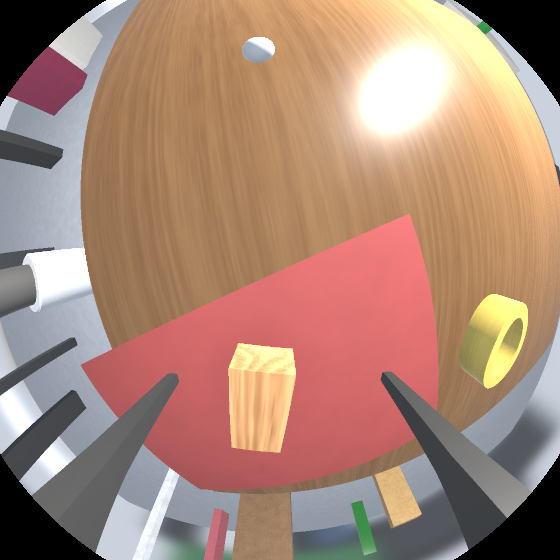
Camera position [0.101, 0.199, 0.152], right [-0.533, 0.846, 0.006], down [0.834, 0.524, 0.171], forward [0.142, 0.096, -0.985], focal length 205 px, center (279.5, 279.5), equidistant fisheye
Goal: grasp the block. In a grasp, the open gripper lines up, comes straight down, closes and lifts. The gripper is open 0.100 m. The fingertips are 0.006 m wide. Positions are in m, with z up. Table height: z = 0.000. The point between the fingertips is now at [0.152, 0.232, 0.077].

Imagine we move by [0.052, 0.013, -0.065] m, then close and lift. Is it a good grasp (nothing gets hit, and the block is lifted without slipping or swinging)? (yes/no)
yes
